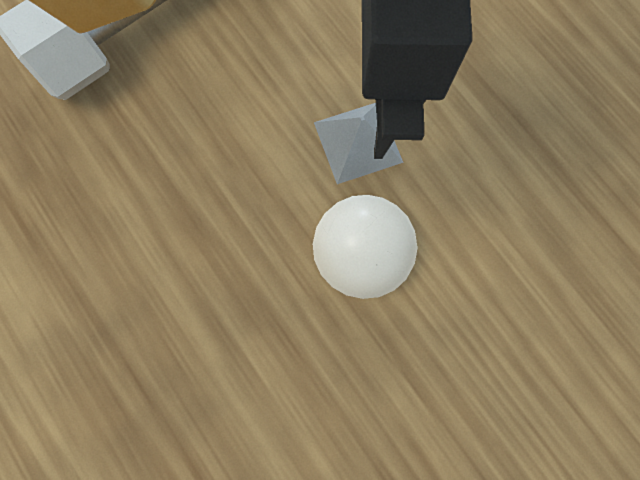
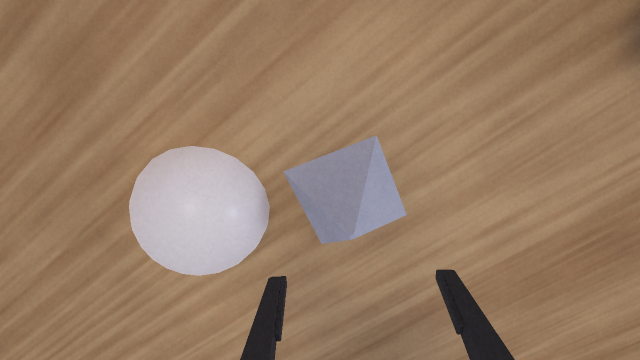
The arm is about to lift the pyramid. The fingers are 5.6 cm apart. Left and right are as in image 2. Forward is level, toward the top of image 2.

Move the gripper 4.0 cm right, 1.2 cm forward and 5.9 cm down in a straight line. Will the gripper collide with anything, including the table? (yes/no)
yes
